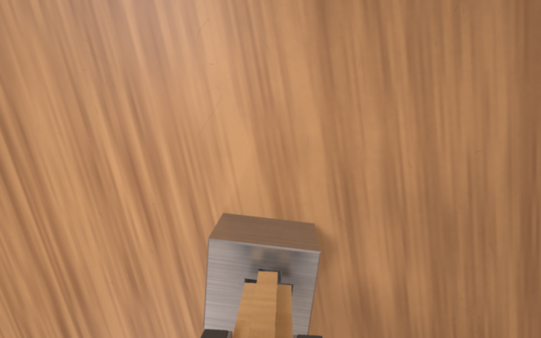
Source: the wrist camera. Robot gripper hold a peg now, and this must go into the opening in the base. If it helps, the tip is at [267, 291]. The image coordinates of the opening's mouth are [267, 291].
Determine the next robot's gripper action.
Roll the peg 5° clockwise, as seen from its tail end. Move the peg 6 mm away from the camera. Then guide it straight in.
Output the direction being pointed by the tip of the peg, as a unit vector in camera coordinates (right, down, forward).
[0.06, -0.25, 0.97]
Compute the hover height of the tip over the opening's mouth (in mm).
8 mm
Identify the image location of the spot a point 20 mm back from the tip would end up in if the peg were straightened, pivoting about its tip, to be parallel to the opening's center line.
[264, 326]
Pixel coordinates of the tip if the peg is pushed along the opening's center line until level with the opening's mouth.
[269, 279]
